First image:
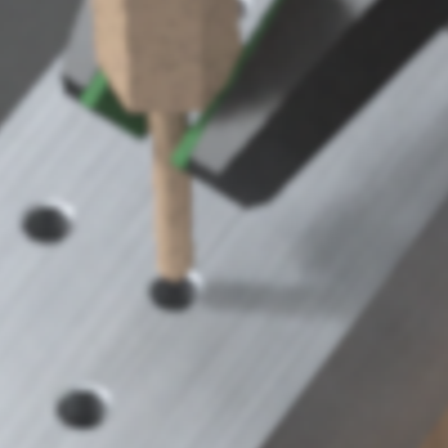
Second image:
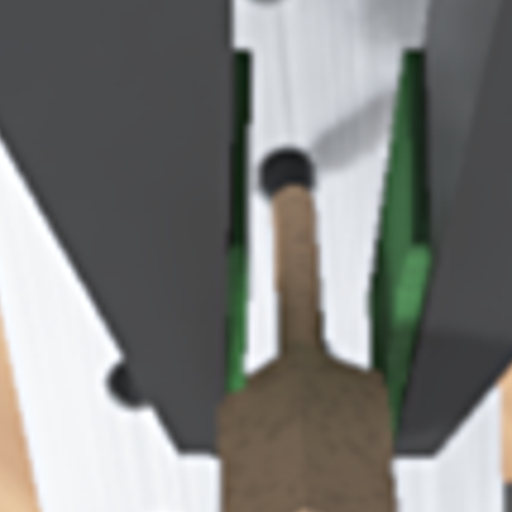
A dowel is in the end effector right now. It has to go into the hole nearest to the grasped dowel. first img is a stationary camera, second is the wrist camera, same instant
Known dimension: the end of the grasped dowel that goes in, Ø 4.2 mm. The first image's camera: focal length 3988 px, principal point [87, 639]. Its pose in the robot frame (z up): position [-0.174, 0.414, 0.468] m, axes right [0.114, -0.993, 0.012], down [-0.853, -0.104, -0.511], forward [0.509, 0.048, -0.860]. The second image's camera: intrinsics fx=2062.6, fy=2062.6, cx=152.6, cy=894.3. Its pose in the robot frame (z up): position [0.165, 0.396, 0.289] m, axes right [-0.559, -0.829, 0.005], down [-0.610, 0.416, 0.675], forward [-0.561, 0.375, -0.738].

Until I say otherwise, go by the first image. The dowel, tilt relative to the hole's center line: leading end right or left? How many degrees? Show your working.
Leading end at [175, 263]
30 mm back along its center line: [169, 99]
If it were straight, that would be at [184, 95]
The difference has a component of 14.2 px left
At about 9.47 px/mm, that's 14.2 / 9.47 = 1.5 mm
Its tail end leans asin(1.5 / 30) = 3° that way, so its leading end points right
Answer: Right, 3°
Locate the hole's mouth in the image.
[174, 289]
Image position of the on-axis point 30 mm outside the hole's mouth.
[182, 125]
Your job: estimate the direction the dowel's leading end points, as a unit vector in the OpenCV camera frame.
[0.04, 0.50, 0.87]
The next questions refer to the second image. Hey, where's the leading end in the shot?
[293, 208]
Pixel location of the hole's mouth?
[287, 178]
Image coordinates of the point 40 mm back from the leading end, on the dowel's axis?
[306, 448]
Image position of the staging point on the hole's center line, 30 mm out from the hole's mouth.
[306, 328]
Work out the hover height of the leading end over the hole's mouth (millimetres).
5.6 mm
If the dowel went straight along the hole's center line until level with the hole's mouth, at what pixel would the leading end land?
[290, 182]
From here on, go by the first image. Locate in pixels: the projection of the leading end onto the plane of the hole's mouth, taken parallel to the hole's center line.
[173, 293]
